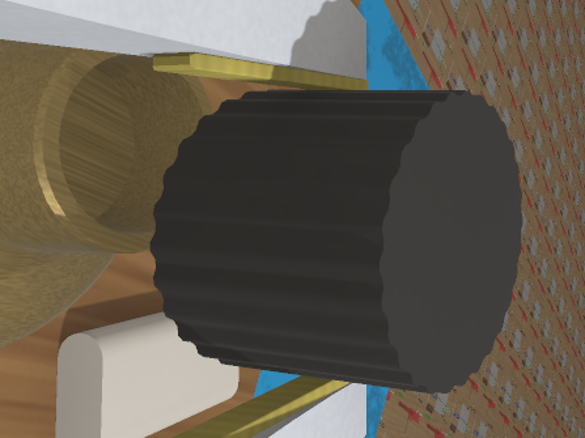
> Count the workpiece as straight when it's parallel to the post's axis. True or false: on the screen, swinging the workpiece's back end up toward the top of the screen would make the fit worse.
False

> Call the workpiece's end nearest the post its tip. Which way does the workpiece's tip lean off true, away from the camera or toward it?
Away

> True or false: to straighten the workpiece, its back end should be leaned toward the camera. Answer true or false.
false

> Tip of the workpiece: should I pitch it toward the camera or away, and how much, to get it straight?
Toward, 6°

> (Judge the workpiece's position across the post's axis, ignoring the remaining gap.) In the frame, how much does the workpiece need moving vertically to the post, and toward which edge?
9.6 mm, toward the top edge

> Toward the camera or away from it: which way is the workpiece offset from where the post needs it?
Away
